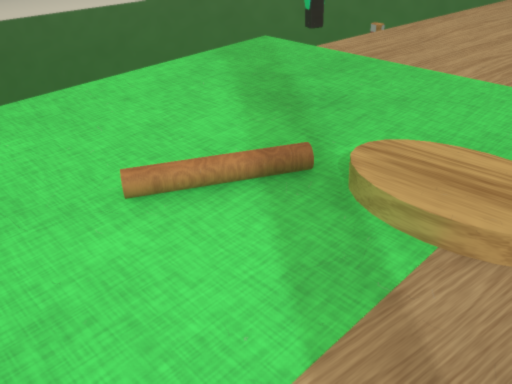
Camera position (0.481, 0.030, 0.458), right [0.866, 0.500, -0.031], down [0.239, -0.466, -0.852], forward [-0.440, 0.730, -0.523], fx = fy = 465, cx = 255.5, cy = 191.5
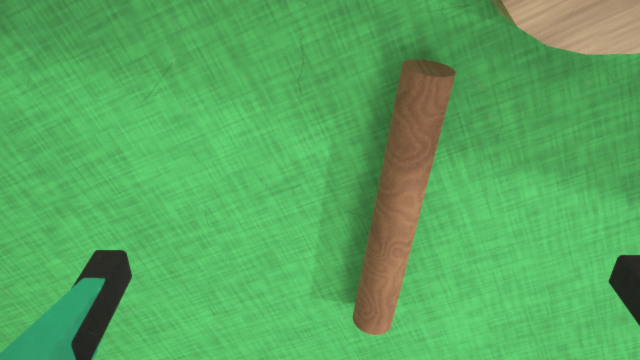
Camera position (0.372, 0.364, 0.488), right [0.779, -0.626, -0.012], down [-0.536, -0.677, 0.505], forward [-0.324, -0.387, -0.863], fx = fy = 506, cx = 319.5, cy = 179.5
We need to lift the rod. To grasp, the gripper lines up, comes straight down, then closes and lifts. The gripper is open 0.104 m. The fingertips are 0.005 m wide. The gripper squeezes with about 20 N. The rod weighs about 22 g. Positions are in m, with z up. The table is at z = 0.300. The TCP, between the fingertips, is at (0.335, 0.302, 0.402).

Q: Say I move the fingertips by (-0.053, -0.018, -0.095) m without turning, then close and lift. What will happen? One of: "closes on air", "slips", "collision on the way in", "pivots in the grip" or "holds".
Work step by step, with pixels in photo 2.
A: Open fingertips: (156, 203) and (399, 205)
Their height above the table: 0.007 m
Way in: a finger hits the rod at (405, 215).
Answer: collision on the way in
